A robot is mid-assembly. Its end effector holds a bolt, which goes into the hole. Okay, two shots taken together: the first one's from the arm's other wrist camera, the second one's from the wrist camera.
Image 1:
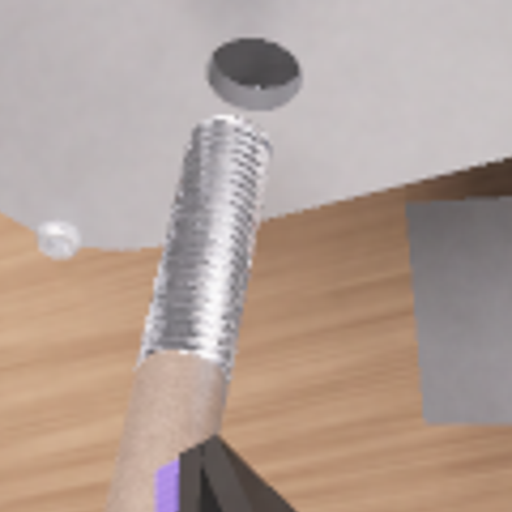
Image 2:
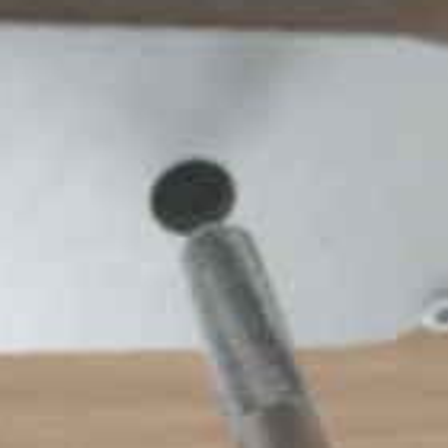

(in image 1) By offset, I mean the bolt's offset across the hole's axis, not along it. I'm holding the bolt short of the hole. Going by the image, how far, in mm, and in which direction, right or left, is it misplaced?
1 mm, left
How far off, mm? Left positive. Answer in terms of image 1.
1 mm
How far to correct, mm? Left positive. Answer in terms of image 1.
-1 mm
